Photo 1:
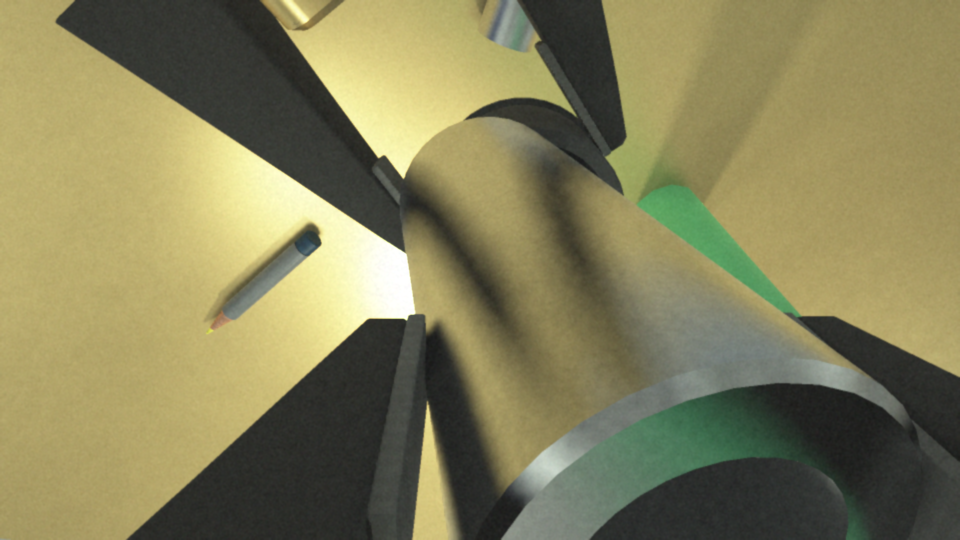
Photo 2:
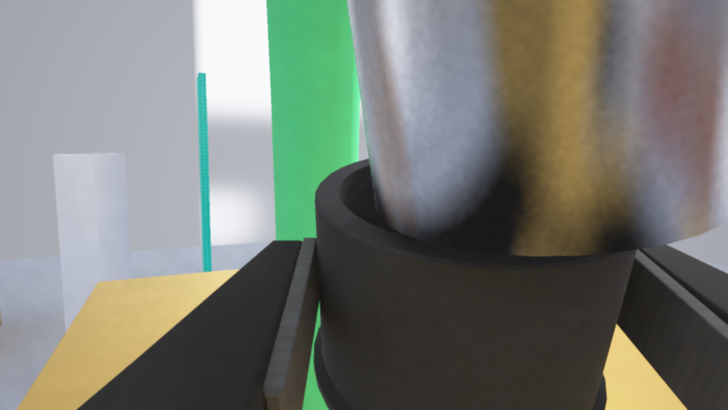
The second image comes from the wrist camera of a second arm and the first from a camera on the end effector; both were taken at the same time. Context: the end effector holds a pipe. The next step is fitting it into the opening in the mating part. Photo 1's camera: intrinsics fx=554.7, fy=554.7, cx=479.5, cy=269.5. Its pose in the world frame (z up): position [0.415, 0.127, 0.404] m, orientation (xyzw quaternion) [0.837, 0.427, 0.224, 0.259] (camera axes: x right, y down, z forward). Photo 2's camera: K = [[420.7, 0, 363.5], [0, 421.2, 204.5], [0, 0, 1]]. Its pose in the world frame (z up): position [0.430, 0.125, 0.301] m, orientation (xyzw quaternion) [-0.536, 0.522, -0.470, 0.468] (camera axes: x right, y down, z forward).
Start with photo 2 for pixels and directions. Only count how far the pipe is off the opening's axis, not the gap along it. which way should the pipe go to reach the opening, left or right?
left
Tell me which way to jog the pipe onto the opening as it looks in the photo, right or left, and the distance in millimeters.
Left, 8.6 millimeters
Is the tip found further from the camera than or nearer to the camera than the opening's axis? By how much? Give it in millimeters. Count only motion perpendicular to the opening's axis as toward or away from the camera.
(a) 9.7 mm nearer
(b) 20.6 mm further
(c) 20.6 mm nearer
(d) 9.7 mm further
a
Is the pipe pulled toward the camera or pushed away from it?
pulled
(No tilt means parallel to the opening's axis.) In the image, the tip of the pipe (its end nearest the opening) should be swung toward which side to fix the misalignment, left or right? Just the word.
left
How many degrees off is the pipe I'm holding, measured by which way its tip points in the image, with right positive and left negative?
9.1°
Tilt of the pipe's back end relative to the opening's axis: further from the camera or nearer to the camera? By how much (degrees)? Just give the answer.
1.6° further
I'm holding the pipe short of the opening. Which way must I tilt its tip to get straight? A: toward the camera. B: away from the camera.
B
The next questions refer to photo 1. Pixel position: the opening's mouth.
(529,224)
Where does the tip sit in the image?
(485,204)
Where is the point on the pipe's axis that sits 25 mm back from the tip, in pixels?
(510,245)
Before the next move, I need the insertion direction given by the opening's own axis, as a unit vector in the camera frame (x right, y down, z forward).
[-0.02, -0.44, 0.90]
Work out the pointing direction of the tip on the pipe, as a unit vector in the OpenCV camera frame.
[-0.18, -0.42, 0.89]
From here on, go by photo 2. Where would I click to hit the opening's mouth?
(466,189)
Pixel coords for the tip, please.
(532,187)
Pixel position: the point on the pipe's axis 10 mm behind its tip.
(530,105)
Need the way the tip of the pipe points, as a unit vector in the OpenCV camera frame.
[0.14, 0.94, 0.30]
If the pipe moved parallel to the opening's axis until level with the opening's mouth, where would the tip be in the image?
(526,220)
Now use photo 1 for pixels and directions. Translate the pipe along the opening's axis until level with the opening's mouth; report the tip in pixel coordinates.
(485,197)
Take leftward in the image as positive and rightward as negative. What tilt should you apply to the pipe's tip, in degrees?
-9.2°
